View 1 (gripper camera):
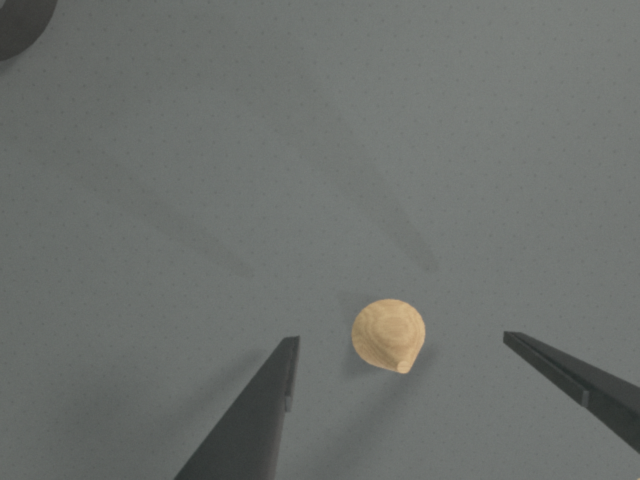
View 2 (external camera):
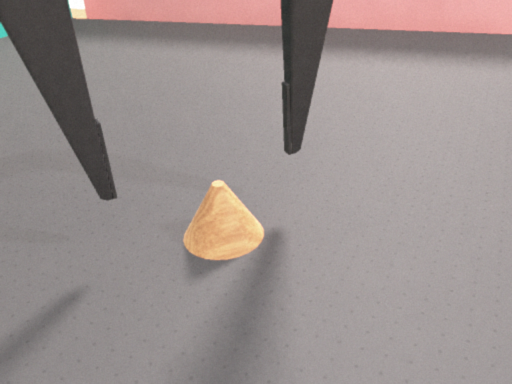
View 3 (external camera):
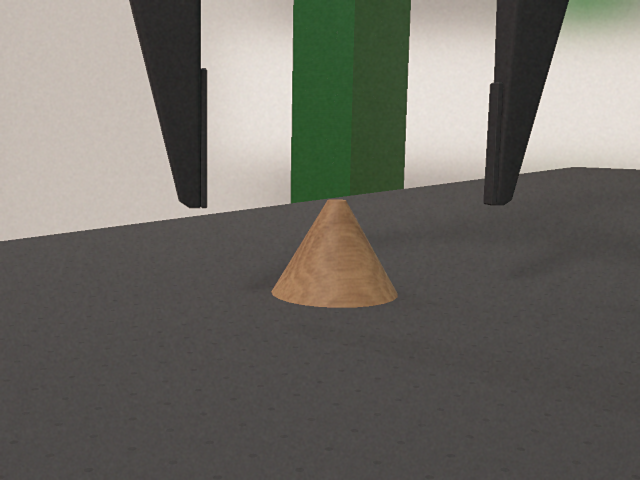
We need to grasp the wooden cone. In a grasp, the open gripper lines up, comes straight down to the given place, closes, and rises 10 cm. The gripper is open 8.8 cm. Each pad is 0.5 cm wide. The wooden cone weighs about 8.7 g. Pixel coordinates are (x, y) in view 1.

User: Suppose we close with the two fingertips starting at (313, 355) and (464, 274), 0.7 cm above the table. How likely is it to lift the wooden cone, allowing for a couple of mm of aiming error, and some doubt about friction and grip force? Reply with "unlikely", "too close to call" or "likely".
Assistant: unlikely
